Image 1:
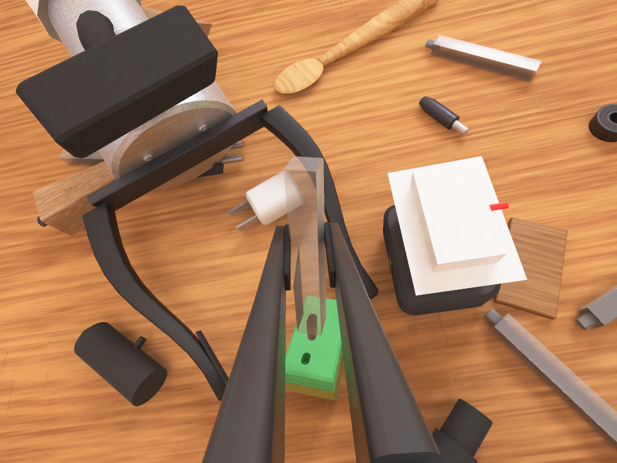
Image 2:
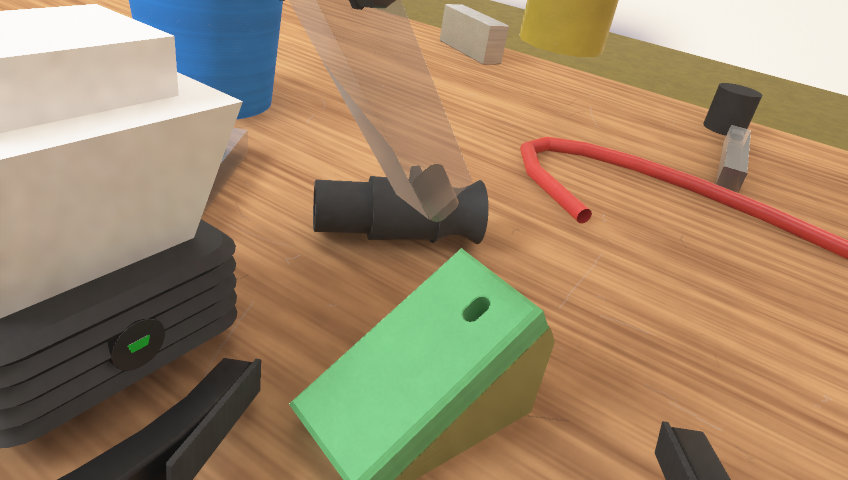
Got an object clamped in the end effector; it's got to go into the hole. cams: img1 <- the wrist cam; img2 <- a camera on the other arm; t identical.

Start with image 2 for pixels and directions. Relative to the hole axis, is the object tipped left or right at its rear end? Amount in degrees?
Left, 1°
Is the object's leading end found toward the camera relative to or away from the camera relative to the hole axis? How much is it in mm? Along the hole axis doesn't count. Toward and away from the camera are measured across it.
Away, 6.8 mm
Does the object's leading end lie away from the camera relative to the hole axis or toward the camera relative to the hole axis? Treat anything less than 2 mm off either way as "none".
Away
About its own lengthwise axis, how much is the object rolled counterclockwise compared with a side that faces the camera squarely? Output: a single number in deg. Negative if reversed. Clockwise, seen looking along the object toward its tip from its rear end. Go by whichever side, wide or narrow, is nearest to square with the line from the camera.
22
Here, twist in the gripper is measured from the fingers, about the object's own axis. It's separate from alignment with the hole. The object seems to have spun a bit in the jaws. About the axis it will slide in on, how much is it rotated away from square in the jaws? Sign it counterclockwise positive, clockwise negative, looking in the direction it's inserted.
-16°
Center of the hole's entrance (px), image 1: (305, 358)
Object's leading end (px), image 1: (312, 334)
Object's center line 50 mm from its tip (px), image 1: (307, 237)
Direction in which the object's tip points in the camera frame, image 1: [0.04, 0.84, 0.55]
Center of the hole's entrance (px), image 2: (476, 308)
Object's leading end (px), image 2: (444, 209)
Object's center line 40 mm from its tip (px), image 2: (357, 27)
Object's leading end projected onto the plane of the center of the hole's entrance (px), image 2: (475, 279)
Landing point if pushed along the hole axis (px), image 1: (314, 369)
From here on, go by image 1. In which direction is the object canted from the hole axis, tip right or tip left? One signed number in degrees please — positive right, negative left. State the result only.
0
